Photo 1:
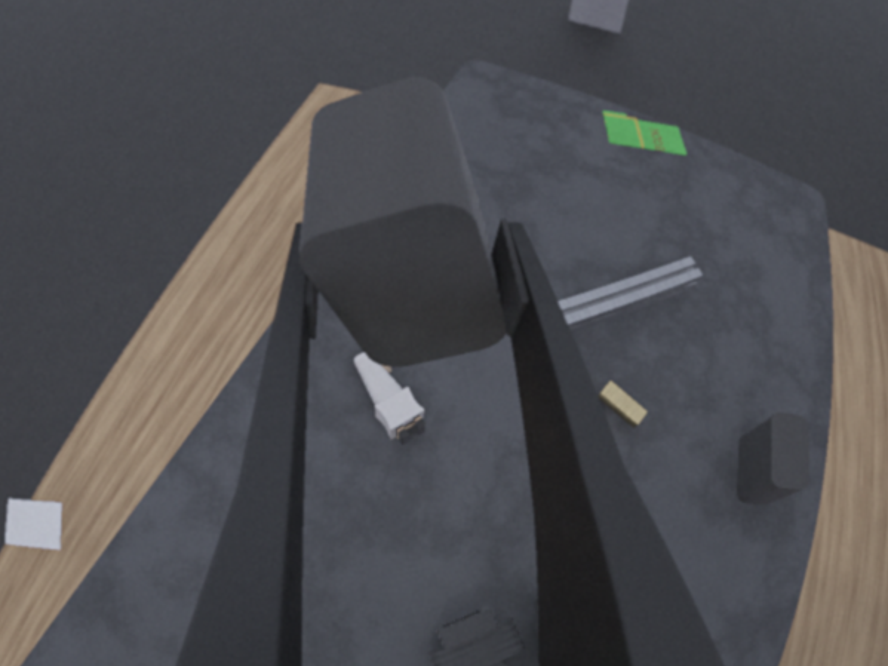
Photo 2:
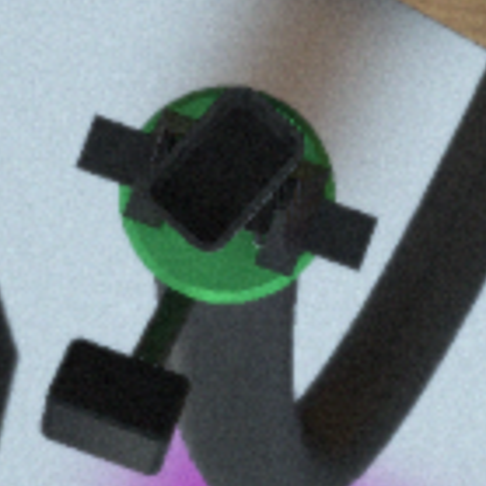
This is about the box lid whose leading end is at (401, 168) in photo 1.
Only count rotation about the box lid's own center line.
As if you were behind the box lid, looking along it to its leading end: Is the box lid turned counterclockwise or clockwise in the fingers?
counterclockwise
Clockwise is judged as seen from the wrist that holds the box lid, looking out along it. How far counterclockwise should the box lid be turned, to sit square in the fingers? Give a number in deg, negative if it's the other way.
-22
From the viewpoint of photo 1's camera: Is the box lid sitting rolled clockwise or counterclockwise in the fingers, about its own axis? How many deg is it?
counterclockwise, 22°
